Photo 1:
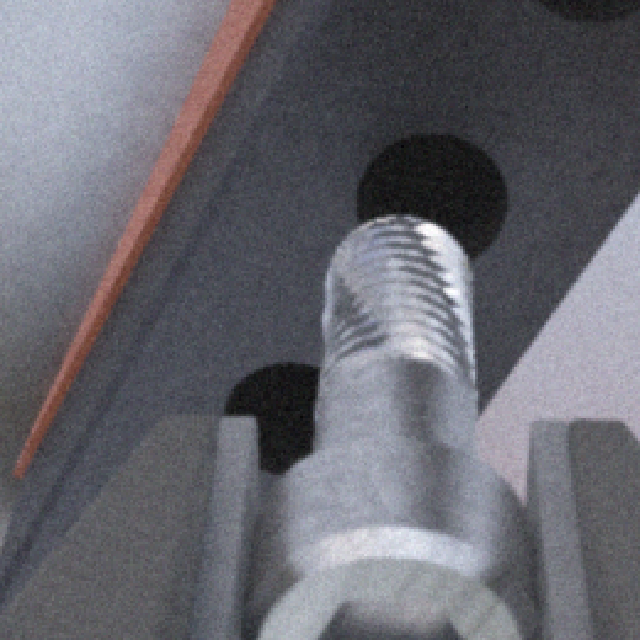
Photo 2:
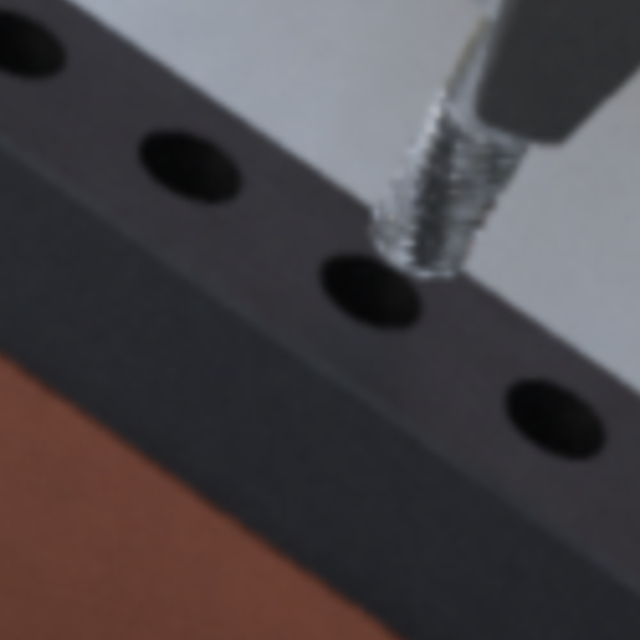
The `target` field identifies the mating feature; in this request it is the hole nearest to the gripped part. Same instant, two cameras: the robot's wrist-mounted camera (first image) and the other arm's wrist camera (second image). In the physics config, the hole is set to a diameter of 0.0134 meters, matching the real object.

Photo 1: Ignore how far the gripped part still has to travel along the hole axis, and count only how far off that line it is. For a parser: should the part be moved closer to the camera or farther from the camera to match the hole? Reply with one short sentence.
It should be moved closer to the camera.
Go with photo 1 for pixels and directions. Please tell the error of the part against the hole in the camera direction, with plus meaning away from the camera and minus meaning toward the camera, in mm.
+1.3 mm
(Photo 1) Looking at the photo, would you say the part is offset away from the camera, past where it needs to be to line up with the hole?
Yes
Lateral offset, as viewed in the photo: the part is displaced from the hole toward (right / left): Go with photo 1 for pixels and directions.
Left
